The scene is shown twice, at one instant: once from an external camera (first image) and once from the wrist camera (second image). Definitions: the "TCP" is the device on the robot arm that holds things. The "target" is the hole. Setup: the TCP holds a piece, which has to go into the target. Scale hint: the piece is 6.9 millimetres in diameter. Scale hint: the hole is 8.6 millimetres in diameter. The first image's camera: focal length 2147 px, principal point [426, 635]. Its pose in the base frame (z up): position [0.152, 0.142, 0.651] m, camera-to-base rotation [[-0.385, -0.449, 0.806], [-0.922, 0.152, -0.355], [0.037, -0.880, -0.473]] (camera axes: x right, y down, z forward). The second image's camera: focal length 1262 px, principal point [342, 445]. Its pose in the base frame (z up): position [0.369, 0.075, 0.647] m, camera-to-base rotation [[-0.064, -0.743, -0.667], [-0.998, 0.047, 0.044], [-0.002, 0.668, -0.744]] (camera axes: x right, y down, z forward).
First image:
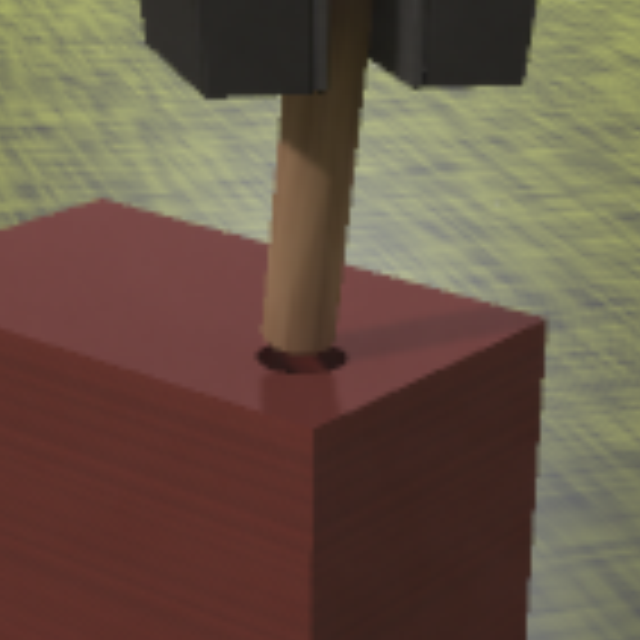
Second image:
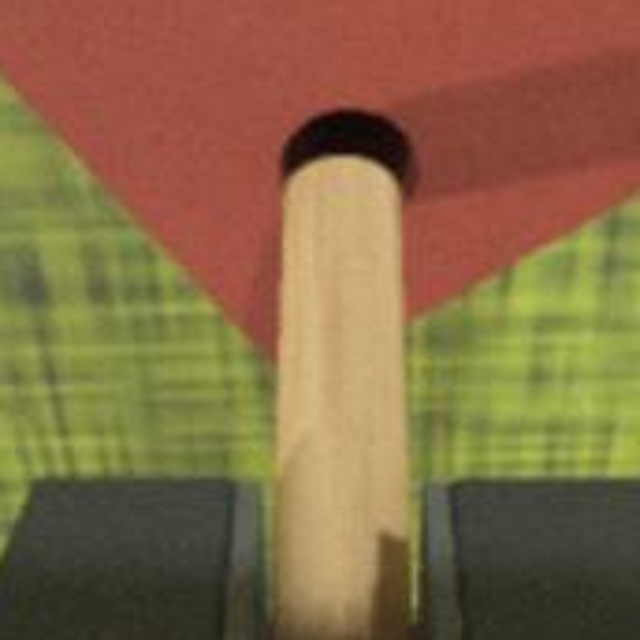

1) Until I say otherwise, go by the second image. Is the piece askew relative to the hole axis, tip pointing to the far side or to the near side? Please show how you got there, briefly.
If it were straight, the piece would be seen about 31° from end-on
It's seen about 46° from end-on
Its rear end leans 46 - 31 = 15° to the far side, so its tip points to the near side
Final answer: Near side
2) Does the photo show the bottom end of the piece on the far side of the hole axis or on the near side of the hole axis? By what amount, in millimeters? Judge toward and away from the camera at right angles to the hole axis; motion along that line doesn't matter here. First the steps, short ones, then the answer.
The second image: tip at [342, 191], hole at [348, 173]
The first image: tip at [298, 338], hole at [301, 357]
Let g be the gap along the axis, d the offset away from the second image's camera, and s the offset to the right in the second image
s ≈ -0.4 mm
In the second image it looks 1.0 mm out along the axis: 0.5 g + 0.87 d = 1.0
In the first image it looks 1.7 mm out along the axis: 0.93 g - 0.34 d + 0.1 s = 1.7
Solving: g = 1.9 mm, d = 0.1 mm
Final answer: Far side, 0.1 mm
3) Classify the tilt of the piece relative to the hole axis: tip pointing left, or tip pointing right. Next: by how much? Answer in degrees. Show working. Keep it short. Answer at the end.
Tip at [342, 191]
20 mm back along its center line: [342, 478]
If it were straight, that would be at [341, 407]
The difference has a component of 0.4 px right
At about 20.09 px/mm, that's 0.4 / 20.09 = 0.0 mm
Its rear end leans asin(0.0 / 20) = 0° that way
Final answer: 0°
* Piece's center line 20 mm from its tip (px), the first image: [317, 150]
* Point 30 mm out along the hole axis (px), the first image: [304, 33]
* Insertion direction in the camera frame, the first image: [-0.04, 0.88, 0.47]
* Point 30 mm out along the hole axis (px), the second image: [350, 527]
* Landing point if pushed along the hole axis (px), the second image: [342, 174]
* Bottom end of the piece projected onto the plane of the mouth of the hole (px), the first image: [297, 358]
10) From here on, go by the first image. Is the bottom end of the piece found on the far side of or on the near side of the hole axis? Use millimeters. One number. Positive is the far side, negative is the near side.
-0.2
